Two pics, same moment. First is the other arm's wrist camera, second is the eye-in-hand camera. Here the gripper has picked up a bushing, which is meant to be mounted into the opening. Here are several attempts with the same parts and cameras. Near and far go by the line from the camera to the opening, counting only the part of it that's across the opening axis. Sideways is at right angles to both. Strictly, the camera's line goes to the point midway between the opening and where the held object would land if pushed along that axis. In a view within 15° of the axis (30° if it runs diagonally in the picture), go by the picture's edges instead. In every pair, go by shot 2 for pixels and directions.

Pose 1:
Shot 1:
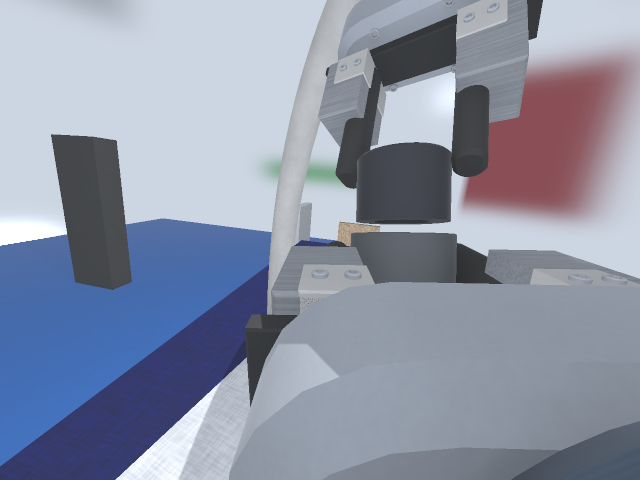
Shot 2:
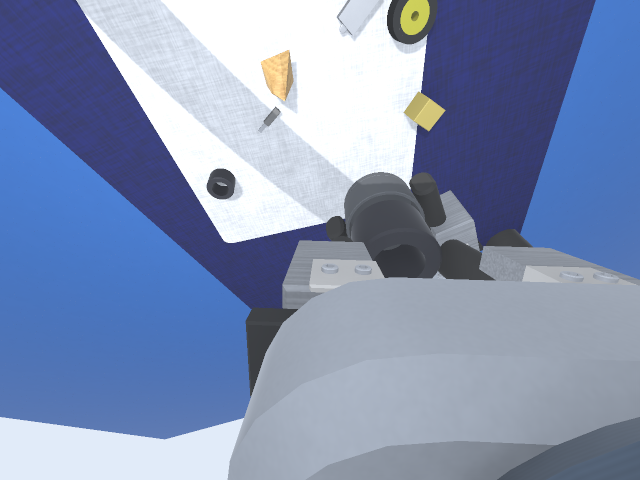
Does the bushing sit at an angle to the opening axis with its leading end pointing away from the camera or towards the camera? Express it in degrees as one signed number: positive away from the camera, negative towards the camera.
0
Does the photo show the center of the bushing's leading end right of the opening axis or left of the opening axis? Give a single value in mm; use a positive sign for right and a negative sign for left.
0
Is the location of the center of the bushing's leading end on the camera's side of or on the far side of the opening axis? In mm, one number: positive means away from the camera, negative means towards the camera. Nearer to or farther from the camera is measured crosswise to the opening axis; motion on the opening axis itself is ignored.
0
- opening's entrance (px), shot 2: (385, 227)

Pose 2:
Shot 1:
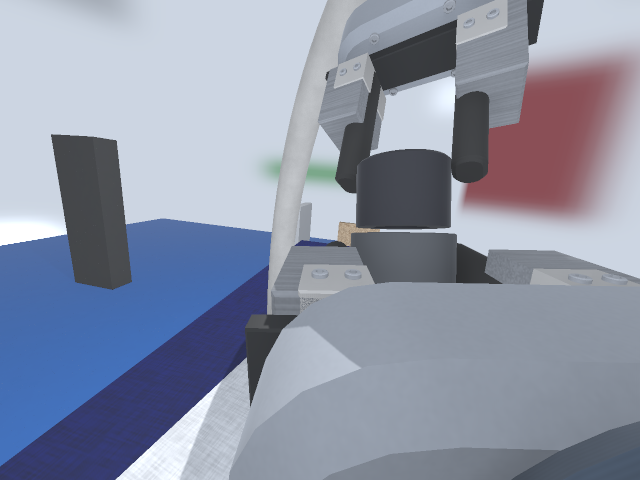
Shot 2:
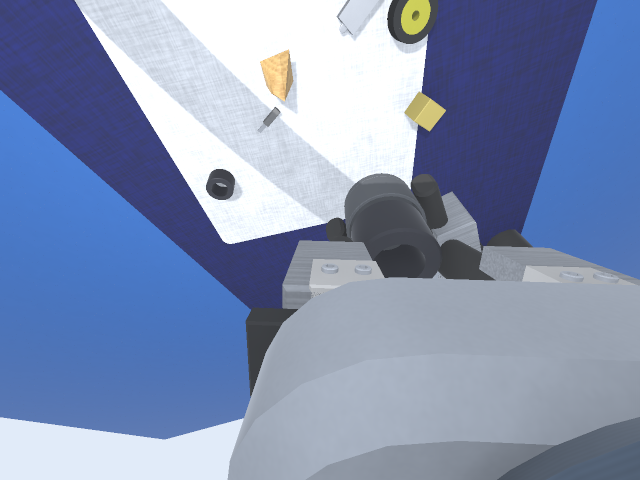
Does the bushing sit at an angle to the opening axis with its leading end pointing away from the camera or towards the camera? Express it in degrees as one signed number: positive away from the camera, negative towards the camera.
0
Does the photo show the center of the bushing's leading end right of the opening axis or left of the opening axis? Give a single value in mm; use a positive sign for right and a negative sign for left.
0
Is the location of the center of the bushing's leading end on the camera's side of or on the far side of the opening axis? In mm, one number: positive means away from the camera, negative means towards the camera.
0
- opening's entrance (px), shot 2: (386, 229)

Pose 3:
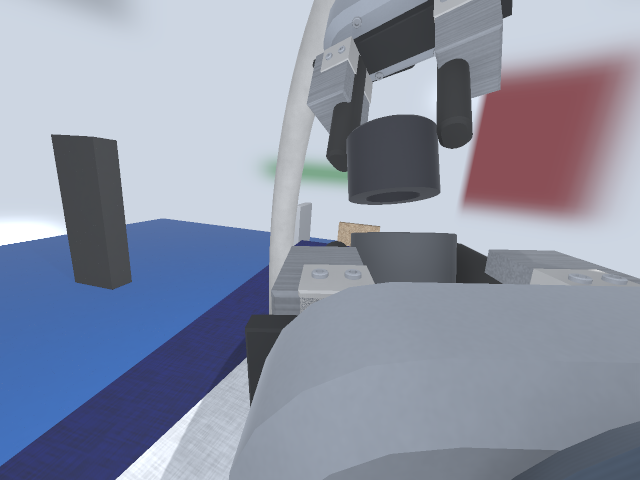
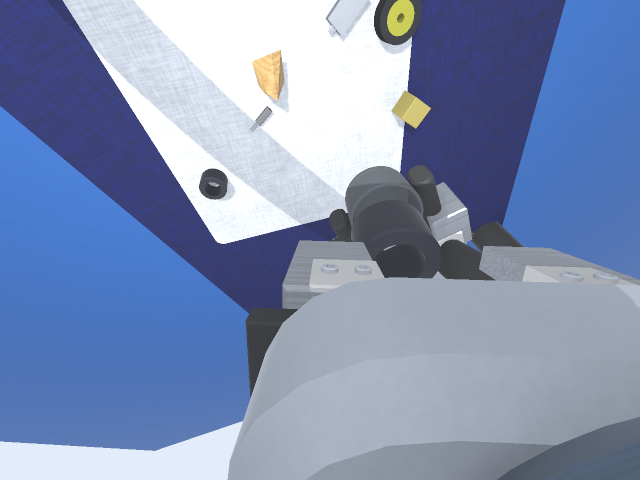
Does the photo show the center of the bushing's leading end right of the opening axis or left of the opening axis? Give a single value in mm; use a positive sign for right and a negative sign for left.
-4
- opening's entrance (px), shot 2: (386, 217)

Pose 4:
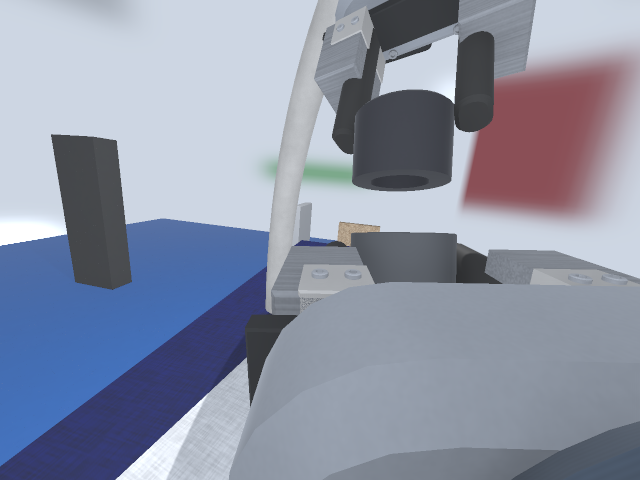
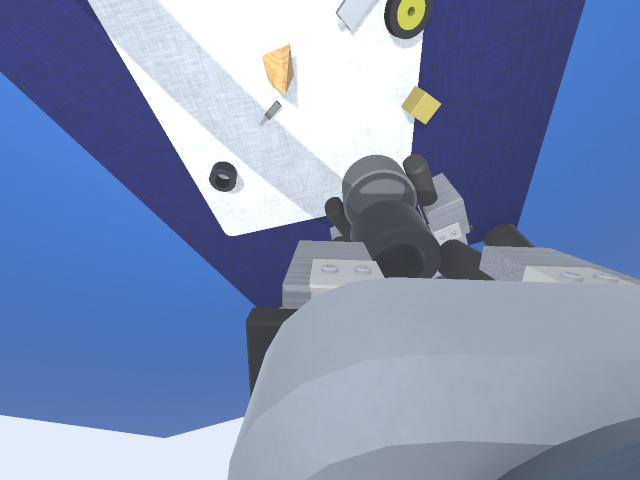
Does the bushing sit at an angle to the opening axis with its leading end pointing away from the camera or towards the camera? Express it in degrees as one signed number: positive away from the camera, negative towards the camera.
0
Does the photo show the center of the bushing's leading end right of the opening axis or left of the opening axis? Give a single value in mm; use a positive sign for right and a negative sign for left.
-2
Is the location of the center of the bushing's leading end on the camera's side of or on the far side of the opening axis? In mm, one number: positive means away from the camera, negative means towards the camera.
+6
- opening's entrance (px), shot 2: (379, 205)
